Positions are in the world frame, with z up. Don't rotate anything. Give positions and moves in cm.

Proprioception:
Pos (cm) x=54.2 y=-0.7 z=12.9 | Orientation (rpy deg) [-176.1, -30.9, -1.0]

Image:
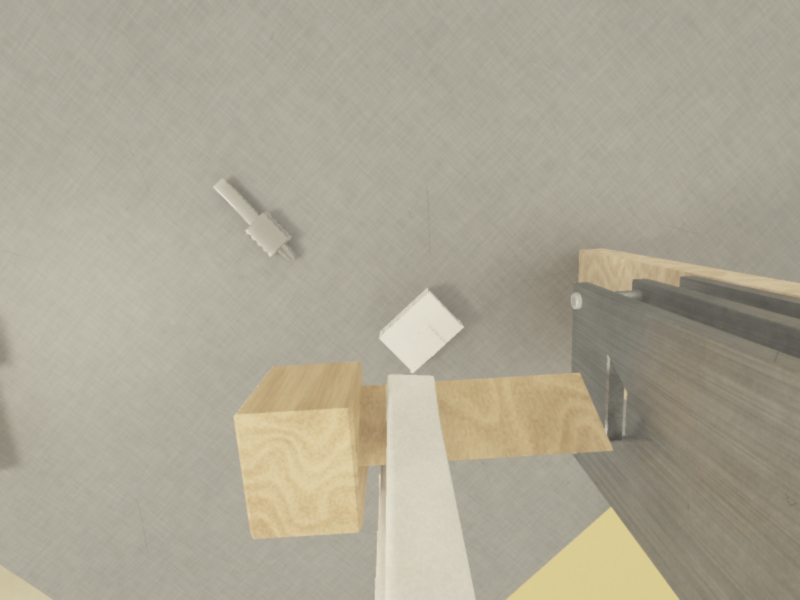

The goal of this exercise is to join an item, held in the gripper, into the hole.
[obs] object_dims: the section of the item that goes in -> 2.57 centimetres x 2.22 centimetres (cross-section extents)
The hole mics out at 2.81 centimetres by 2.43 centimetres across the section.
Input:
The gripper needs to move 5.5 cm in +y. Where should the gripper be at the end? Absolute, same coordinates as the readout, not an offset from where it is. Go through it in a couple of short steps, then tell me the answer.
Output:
Now at x=54.2 y=-0.7 z=12.9
Move by x=0.0 y=5.5 z=0.0
x: 54.2 + 0.0 = 54.2
y: -0.7 + 5.5 = 4.8
z: 12.9 + 0.0 = 12.9
=> x=54.2 y=4.8 z=12.9
